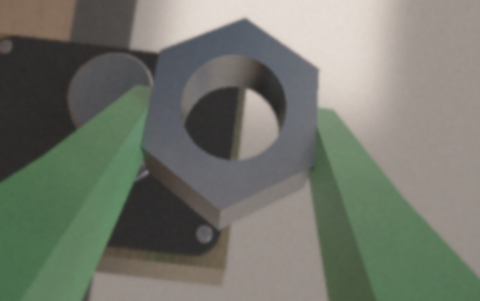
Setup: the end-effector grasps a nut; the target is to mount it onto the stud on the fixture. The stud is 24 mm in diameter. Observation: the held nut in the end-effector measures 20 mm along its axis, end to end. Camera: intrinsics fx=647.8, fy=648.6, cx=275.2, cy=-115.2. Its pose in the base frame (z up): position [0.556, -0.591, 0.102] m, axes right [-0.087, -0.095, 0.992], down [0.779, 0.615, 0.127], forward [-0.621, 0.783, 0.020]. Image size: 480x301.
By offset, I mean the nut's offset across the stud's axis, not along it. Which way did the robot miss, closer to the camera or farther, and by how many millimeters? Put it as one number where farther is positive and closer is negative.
-19.6 mm

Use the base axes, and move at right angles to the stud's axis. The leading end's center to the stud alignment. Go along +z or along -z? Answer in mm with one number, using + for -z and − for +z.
+34.1

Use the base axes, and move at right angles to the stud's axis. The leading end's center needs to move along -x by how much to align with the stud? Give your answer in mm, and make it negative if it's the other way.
+10.3

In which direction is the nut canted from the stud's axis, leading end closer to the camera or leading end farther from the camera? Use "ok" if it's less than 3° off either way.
ok

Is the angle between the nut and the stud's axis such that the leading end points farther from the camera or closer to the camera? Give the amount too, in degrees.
closer, 0.1°

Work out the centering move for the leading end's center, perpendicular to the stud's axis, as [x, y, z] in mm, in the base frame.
[-10.3, 0.0, -34.1]

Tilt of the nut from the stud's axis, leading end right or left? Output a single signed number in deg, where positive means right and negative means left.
+0.3

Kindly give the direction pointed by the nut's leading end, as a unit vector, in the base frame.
[0.00, 1.00, 0.01]

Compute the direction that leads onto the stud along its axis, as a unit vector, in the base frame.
[0.00, 1.00, 0.00]

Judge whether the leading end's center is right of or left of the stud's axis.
right

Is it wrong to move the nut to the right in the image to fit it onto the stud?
Yes
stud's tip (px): [110, 91]
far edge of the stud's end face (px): [109, 54]
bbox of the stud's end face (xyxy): [70, 54, 150, 132]
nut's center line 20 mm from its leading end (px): [234, 105]
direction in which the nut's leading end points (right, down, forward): [-0.09, 0.62, 0.78]
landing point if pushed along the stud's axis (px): [229, 145]
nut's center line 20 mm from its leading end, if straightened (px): [234, 105]
